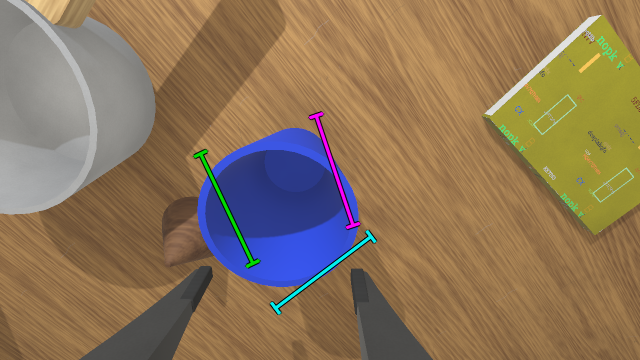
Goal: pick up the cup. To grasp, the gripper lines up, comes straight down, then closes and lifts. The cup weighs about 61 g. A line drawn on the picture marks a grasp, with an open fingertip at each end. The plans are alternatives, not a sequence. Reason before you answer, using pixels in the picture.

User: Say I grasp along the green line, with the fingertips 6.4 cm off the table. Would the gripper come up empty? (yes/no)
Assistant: Open fingertips: (200, 153) and (252, 263)
Way in: clear.
The fingers overlap it by 2.9 cm from their tips.
They meet a corner or a slope.
That's too steep for friction to hold.
Answer: yes

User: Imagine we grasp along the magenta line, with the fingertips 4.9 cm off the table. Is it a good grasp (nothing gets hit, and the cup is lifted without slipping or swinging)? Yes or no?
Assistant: Open fingertips: (316, 115) and (353, 225)
Way in: clear.
The fingers overlap it by 4.4 cm from their tips.
They meet a corner or a slope.
That's too steep for friction to hold.
Answer: No
